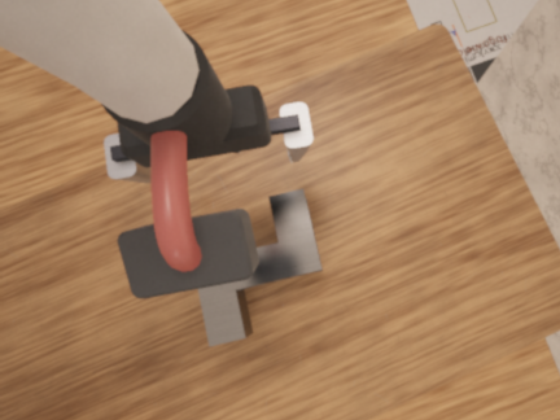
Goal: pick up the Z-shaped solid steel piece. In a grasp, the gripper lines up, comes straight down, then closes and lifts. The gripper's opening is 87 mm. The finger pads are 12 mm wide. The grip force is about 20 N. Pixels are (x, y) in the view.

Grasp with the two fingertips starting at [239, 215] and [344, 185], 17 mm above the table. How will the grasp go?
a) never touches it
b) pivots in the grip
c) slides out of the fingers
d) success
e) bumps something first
b
